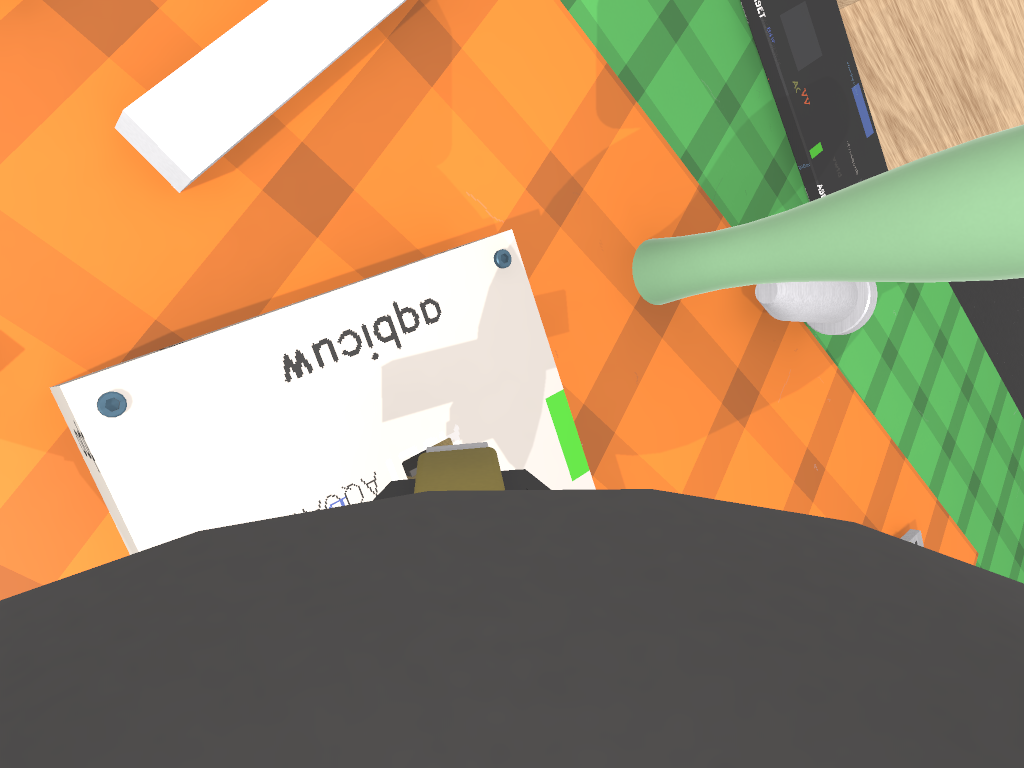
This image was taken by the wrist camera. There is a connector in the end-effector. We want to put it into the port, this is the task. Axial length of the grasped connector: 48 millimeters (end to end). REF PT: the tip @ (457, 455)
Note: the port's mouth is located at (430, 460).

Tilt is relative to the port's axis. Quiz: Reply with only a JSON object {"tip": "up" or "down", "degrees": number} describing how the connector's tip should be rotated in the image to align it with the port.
{"tip": "down", "degrees": 17.9}
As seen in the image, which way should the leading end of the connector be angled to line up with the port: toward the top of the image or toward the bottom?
bottom
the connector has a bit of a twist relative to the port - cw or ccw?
cw
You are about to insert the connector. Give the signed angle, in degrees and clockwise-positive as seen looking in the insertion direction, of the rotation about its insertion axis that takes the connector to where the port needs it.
-14.2°
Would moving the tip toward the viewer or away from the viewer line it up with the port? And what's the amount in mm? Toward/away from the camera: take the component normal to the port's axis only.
Away, 1 mm
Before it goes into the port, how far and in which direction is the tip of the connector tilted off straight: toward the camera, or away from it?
28.4° away from the camera
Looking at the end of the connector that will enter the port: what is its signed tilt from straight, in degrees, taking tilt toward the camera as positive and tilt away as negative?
-28.4°
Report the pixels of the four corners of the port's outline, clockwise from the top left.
(401, 462), (450, 436), (458, 458), (409, 484)
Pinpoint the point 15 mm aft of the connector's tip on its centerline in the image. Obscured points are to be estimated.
(459, 481)
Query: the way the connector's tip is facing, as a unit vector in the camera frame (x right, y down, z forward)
[-0.09, -0.21, 0.97]
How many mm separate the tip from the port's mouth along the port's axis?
11 mm
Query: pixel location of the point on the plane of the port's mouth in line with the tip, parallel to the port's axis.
(429, 451)
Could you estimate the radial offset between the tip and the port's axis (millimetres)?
2 mm
